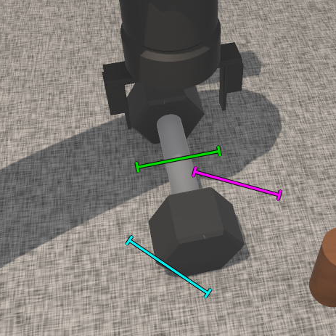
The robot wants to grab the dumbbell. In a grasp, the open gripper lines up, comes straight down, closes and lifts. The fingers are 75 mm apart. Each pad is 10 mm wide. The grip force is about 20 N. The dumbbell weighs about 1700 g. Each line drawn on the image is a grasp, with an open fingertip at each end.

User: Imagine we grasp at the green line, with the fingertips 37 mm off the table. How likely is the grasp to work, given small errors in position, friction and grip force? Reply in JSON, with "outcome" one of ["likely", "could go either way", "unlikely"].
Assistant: {"outcome": "unlikely"}
